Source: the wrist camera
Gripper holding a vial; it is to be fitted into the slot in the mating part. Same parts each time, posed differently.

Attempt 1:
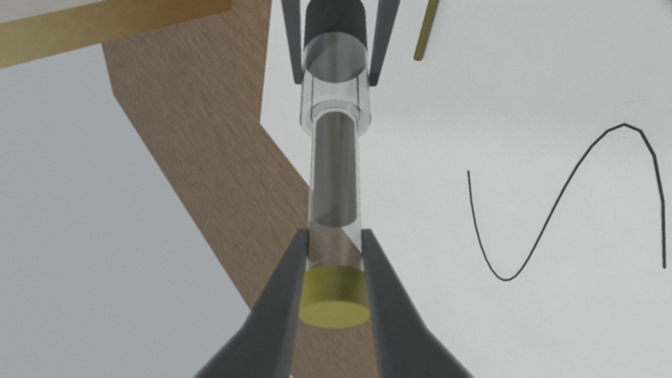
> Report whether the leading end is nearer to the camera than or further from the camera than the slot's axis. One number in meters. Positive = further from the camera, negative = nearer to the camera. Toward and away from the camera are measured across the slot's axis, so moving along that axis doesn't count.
0.000
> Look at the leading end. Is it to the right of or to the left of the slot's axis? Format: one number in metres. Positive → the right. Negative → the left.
0.000
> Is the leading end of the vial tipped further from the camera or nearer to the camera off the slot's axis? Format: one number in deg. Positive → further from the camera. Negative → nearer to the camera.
+0.4
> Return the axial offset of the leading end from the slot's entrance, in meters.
0.000 m

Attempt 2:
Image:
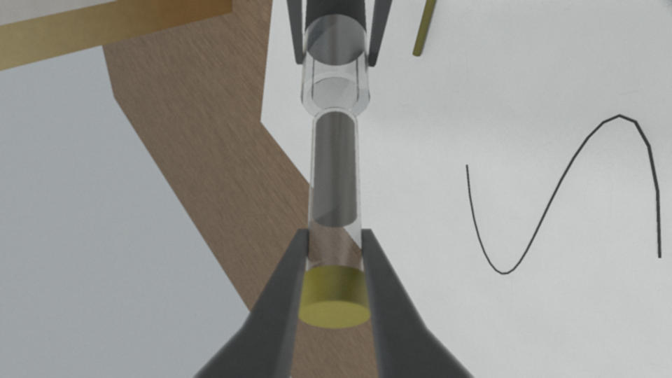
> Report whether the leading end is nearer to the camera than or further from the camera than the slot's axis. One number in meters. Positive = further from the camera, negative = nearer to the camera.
0.000
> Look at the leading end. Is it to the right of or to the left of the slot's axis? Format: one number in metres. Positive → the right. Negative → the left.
0.000
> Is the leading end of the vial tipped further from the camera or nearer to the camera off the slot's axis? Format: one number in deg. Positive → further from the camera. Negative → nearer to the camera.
0.0
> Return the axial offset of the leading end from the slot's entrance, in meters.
0.010 m

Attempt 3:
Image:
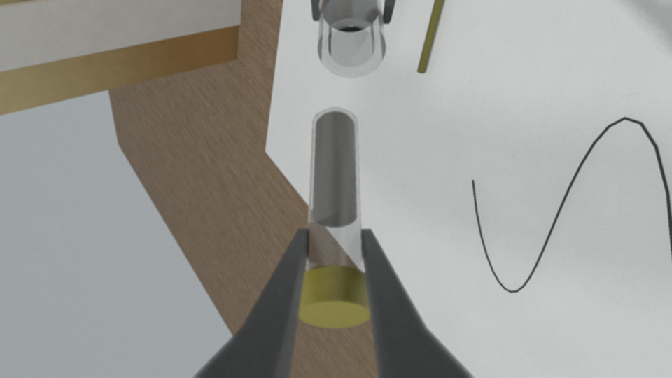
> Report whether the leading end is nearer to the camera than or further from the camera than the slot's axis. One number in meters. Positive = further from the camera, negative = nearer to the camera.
+0.010
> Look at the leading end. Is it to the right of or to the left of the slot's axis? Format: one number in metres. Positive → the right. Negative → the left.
-0.005
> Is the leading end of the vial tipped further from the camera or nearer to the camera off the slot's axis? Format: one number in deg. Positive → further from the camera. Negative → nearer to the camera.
-5.7
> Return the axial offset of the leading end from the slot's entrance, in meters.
0.024 m

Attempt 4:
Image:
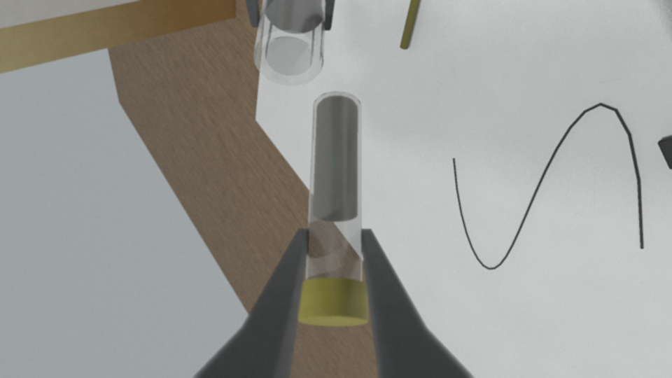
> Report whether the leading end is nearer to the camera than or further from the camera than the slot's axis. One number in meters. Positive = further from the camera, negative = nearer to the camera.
-0.003
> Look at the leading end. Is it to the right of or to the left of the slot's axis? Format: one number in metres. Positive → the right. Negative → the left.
+0.016
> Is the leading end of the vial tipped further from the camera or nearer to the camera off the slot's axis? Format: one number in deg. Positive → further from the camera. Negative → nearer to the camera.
-13.8
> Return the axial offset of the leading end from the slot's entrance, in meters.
0.021 m

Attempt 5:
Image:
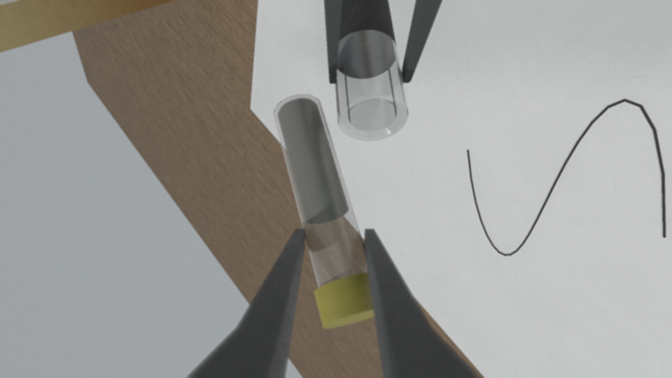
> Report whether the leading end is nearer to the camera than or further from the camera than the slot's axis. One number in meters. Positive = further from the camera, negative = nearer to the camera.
-0.012
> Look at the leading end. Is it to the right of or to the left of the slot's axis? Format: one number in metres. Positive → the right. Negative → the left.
-0.023
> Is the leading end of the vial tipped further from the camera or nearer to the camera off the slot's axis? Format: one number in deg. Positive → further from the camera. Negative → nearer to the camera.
-11.2
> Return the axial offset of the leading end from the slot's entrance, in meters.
0.003 m

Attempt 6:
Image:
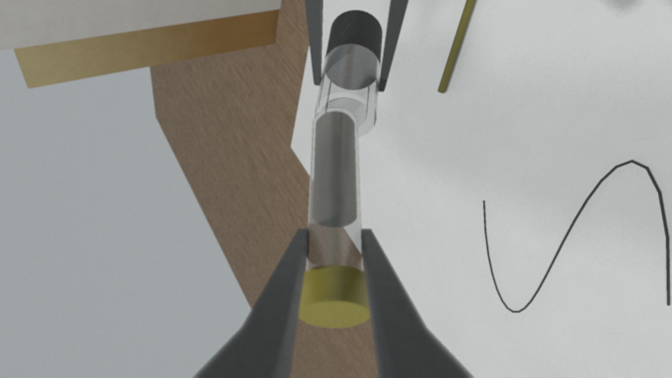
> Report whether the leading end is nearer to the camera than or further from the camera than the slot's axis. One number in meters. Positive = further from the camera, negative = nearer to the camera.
-0.016
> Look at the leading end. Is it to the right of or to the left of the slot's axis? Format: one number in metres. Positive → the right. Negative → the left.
-0.003
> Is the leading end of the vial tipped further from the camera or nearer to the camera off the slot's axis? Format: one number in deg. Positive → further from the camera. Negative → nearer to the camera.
-3.3
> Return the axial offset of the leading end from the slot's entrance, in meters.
0.020 m

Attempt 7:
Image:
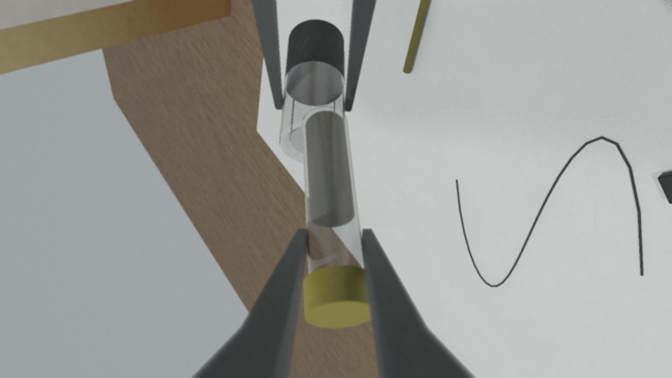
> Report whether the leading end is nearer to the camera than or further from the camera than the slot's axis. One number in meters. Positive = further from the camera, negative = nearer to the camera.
-0.015
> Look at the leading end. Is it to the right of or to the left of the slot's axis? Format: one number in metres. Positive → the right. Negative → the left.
+0.004
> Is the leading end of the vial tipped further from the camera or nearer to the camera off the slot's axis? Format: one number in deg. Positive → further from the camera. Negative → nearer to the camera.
-0.4
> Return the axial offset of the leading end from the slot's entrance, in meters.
0.003 m

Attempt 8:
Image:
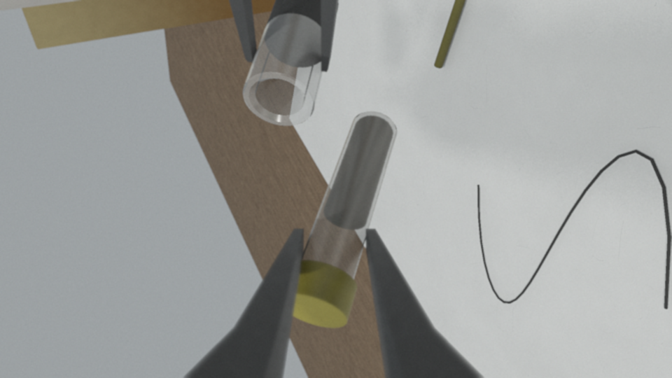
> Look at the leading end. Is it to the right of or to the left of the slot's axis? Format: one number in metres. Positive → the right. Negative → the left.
+0.031
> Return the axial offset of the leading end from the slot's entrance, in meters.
0.002 m
